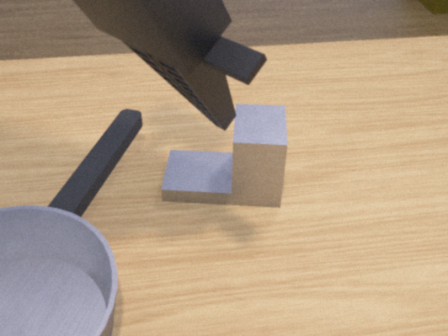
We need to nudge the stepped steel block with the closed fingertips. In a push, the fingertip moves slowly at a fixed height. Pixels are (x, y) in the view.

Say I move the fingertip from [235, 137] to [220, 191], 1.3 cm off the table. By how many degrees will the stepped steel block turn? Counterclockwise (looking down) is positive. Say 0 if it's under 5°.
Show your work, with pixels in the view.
In the view, it goes mostly down.
The center of mass is at [244, 160]. Projected to the push's height, it's at [243, 174].
The push's line passes left of the center of mass.
Pushing down, left of the center of mass, turns it counterclockwise.
Answer: 54
